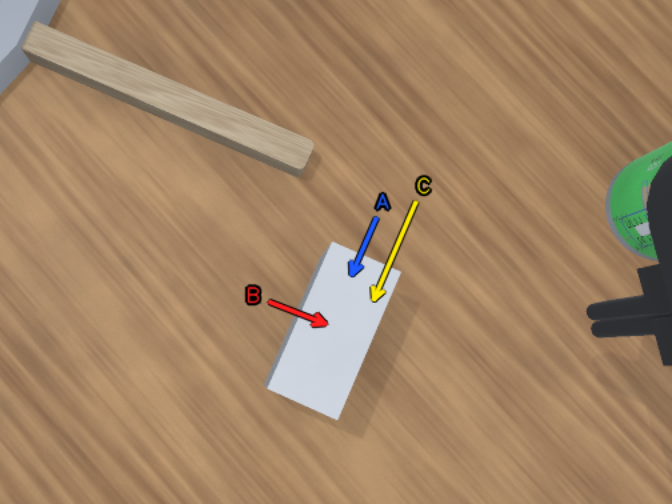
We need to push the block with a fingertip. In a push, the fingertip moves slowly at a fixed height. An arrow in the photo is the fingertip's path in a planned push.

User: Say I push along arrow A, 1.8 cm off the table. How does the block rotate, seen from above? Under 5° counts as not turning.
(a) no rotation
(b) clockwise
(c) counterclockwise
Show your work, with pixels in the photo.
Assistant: The push goes from (376, 218) to (351, 274).
In the photo, it goes mostly down.
The center of mass is at (328, 331).
The push's line passes through the center of mass.
Pushing down, through the center of mass, slides it with almost no turn.
Answer: a
